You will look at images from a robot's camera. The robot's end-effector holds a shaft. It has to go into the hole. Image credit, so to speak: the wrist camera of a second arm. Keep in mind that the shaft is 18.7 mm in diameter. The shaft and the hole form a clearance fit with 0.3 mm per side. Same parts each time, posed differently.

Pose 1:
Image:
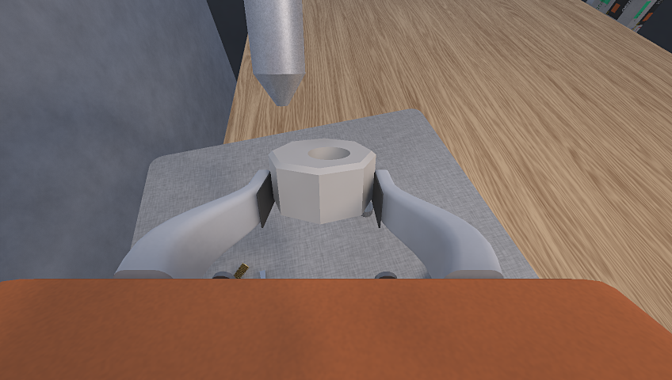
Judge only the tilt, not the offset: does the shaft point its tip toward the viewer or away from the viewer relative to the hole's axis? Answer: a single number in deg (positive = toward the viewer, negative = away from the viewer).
0
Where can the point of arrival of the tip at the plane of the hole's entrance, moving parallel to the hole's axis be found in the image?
[287, 159]
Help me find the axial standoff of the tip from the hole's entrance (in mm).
22

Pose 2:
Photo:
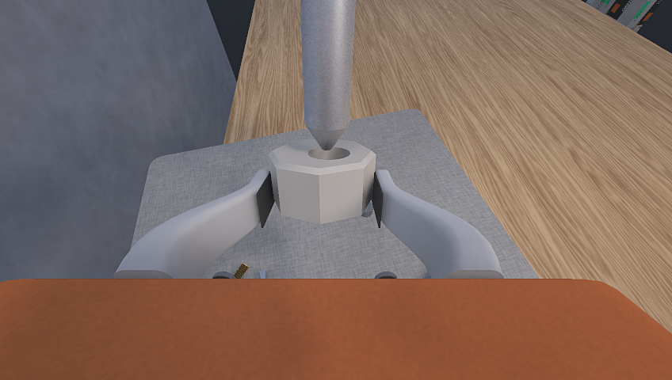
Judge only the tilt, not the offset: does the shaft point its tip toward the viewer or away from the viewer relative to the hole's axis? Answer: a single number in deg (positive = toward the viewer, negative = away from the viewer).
-5
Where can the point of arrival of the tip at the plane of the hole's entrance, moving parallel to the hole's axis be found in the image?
[326, 154]
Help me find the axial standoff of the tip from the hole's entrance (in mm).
3

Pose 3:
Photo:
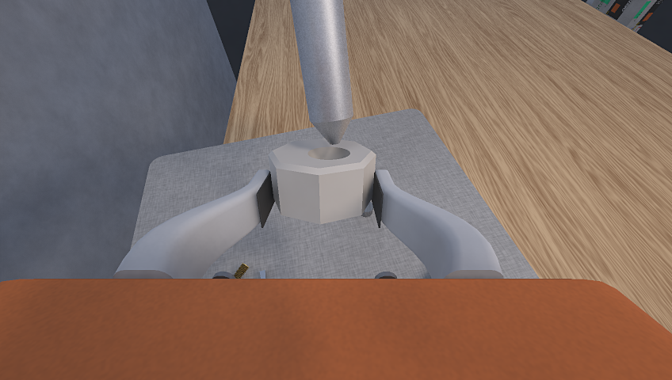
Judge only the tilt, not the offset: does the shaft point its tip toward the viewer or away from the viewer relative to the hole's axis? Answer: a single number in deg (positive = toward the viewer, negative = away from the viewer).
0
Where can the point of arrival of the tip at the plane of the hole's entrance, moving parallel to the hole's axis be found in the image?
[334, 153]
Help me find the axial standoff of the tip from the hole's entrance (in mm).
5

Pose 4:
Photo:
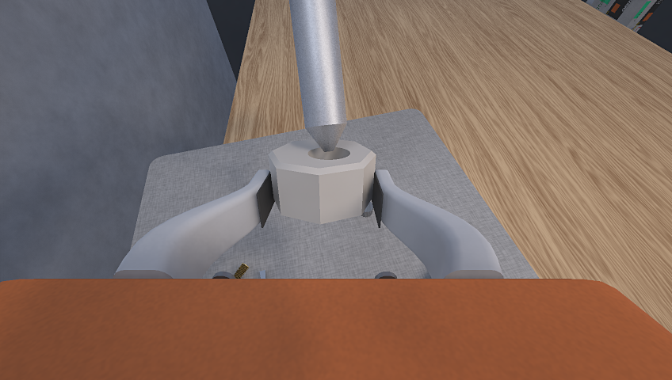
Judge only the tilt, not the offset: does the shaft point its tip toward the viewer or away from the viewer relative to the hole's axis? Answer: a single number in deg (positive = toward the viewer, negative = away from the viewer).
14
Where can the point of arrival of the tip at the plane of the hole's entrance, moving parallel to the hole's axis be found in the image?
[328, 152]
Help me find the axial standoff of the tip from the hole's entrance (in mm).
1

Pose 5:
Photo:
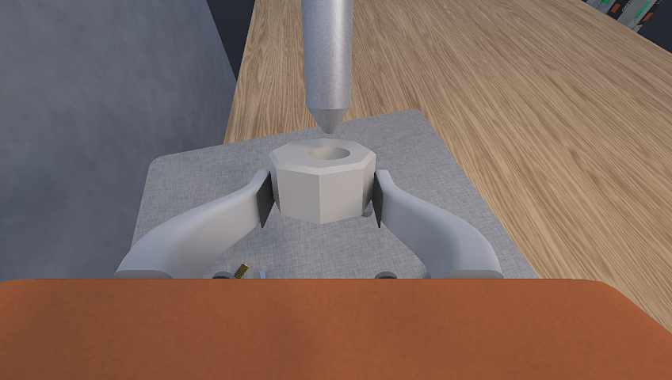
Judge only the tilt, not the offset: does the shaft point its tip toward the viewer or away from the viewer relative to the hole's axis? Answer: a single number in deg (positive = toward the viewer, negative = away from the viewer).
0
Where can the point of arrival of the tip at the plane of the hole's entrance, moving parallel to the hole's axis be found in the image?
[329, 152]
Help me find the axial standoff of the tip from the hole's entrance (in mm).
9

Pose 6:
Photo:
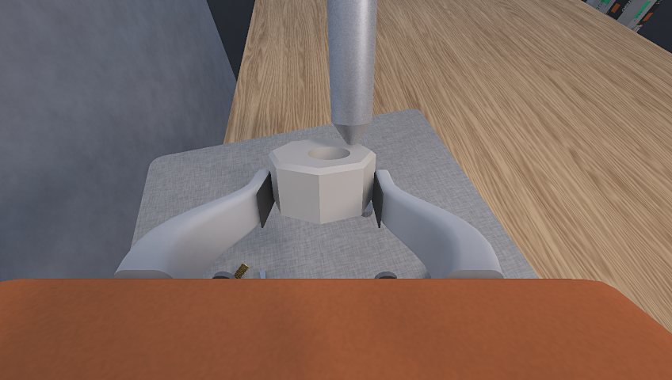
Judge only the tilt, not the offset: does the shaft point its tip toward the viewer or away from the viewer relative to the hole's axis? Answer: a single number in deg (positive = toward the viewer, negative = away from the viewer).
-3
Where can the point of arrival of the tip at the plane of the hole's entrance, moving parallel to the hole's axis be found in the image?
[351, 148]
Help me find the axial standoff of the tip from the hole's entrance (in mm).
2

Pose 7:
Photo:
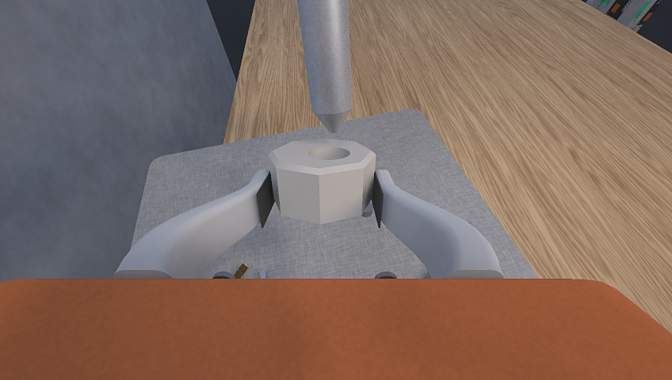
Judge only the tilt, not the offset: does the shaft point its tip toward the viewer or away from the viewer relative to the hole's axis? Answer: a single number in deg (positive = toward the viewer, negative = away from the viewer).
-8
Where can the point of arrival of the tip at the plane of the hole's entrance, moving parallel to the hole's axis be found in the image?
[334, 146]
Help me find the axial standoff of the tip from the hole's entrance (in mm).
8

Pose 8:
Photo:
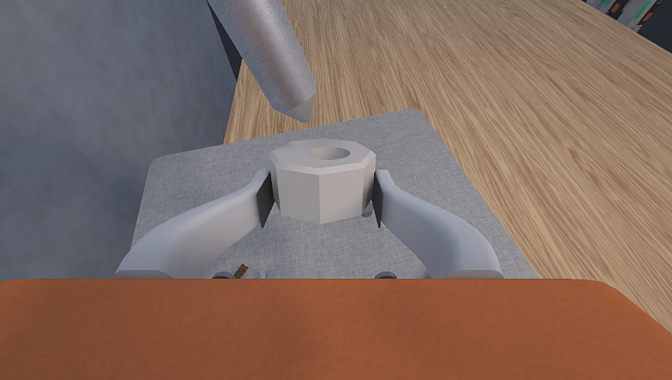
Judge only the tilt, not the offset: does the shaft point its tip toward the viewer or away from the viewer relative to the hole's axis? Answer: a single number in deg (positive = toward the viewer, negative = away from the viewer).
-23
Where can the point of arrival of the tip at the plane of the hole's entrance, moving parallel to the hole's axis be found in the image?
[308, 157]
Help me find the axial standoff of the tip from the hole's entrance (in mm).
16
